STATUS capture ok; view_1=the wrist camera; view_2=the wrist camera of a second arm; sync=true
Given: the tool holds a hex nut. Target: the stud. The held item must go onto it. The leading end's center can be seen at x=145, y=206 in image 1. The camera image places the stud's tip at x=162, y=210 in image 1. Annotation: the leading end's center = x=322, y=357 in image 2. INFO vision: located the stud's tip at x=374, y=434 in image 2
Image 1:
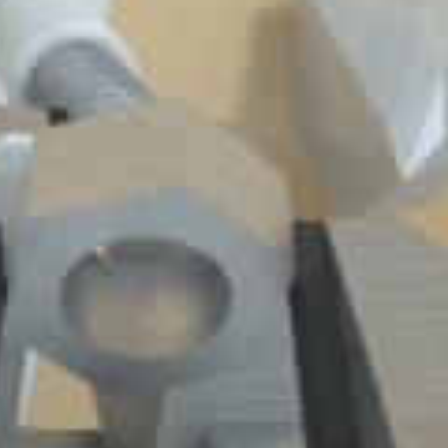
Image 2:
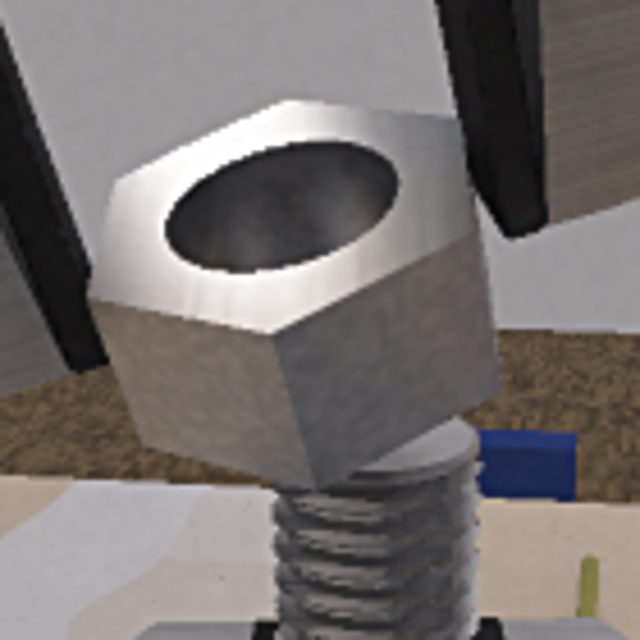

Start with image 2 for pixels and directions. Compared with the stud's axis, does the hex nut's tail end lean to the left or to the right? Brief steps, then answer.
Leading end at x=322, y=357
10 mm back along its center line: x=281, y=205
If it were straight, that would be at x=317, y=177
The difference has a component of 35.2 px to the left
At about 19.24 px/mm, that's 35.2 / 19.24 = 1.8 mm
Its tail end leans asin(1.8 / 10) = 10° that way, so its leading end points to the right
=> left

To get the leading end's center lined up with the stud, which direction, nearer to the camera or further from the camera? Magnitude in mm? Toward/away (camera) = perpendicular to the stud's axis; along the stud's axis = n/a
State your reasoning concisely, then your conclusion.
Image 2: leading end at x=322, y=357, stud at x=374, y=434
Image 1: leading end at x=145, y=206, stud at x=162, y=210
Let g be the gap along the axis, d the offset away from image 2's camera, and s the offset to the right in image 2
s ≈ -2.7 mm
In image 2 it looks 4.3 mm out along the axis: 0.94 g + 0.34 d + 0.01 s = 4.3
In image 1 it looks -1.0 mm out along the axis: 0.45 g - 0.68 d + 0.58 s = -1.0
Solving: g = 4.0 mm, d = 1.8 mm
=> nearer, 1.8 mm

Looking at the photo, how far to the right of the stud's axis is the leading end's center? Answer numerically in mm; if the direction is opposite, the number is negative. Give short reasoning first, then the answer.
Leading end at x=322, y=357, stud at x=374, y=434
Gap along the axis ≈ 4.0 mm
Pushed straight on, it lands at x=324, y=424
Its miss has a component of 49.6 px to the left
Scale that way ≈ 18.11 px/mm
Offset = 49.6 / 18.11 = 2.7 mm
=> -2.7

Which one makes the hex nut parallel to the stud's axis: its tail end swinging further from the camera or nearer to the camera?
further
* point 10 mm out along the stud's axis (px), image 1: x=197, y=260
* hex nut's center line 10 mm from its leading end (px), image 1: x=145, y=298
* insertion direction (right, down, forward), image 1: [-0.16, -0.29, 0.94]
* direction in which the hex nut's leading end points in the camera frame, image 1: [0.07, -0.59, 0.80]
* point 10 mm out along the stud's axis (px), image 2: x=371, y=256
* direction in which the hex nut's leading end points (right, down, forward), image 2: [0.23, 0.73, 0.64]
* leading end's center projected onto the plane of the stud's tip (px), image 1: x=133, y=188
